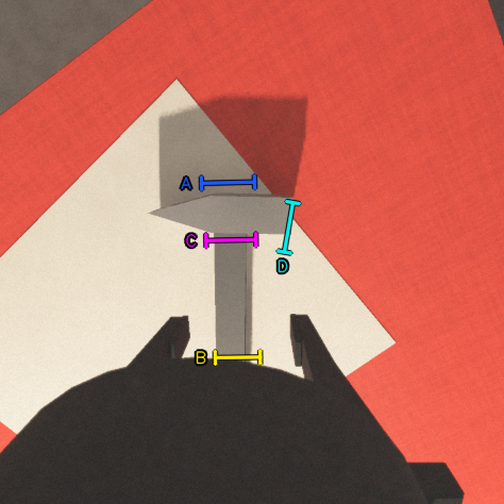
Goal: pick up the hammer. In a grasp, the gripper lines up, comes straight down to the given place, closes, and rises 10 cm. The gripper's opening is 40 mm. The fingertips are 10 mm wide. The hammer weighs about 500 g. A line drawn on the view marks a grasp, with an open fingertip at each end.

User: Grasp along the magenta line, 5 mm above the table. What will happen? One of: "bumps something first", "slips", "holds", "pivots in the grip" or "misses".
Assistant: holds
